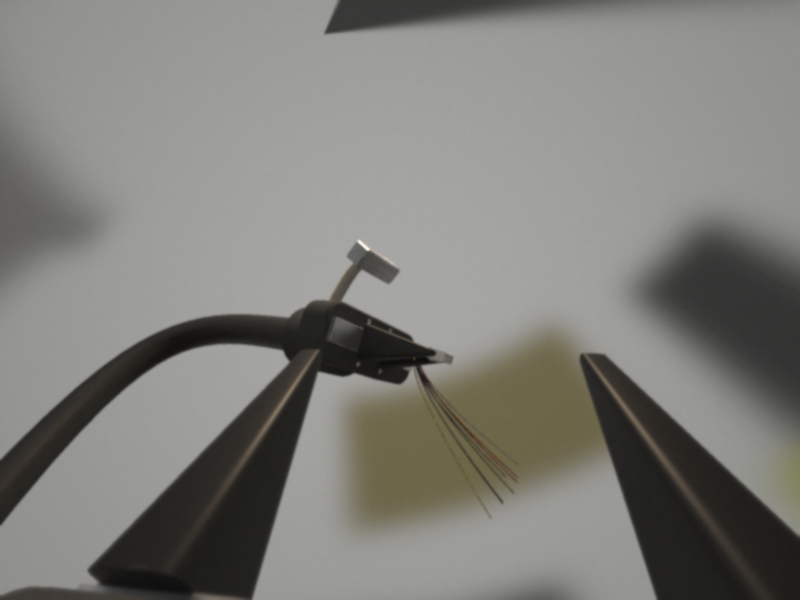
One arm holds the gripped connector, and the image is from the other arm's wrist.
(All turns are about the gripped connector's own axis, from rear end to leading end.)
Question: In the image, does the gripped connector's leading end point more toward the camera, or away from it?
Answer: toward
